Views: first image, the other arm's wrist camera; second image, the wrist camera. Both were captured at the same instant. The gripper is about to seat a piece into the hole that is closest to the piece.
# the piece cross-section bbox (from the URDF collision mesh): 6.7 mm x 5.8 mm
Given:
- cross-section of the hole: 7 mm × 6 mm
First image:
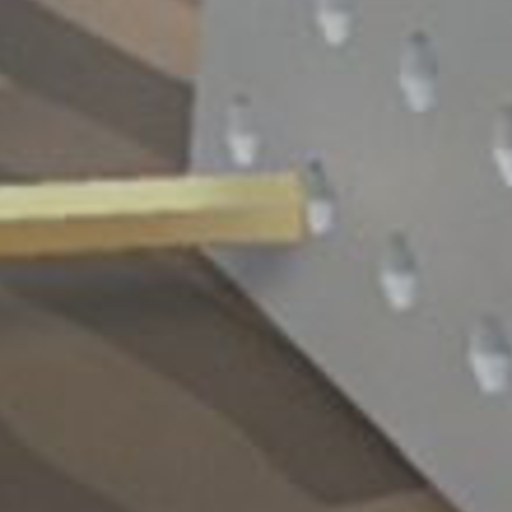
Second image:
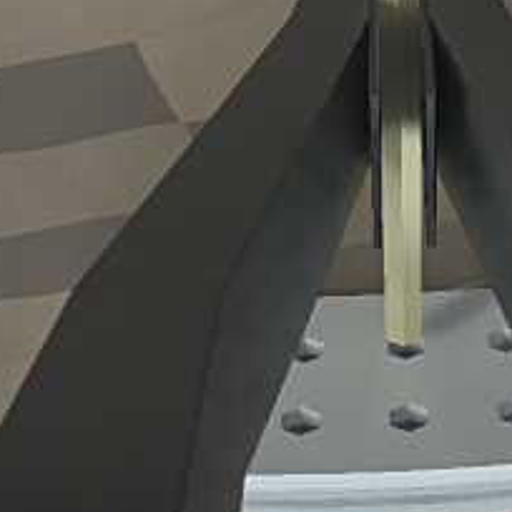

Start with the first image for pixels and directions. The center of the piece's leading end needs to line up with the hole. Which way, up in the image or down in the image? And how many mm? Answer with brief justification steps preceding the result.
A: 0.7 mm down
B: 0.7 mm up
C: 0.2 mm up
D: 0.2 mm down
Leading end at (295, 207), hole at (316, 198)
Gap along the axis ≈ 2.1 mm
Pushed straight in, it lands at (317, 205)
Its miss has a component of 7.5 px down in the image
Scale that way ≈ 11.29 px/mm
Offset = 7.5 / 11.29 = 0.7 mm
Answer: B

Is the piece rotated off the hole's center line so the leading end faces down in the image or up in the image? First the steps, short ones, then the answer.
Leading end at (295, 207)
20 mm back along its center line: (81, 218)
If it were straight, that would be at (83, 226)
The difference has a component of 8.4 px up in the image
At about 11.53 px/mm, that's 8.4 / 11.53 = 0.7 mm
Its back end leans asin(0.7 / 20) = 2° that way, so its leading end points down in the image
Answer: down
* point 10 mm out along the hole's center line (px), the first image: (212, 207)
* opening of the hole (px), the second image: (405, 346)
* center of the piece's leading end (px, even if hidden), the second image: (403, 334)
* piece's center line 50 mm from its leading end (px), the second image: (400, 84)
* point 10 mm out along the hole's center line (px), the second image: (403, 302)
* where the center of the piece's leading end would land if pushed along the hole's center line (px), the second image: (403, 344)
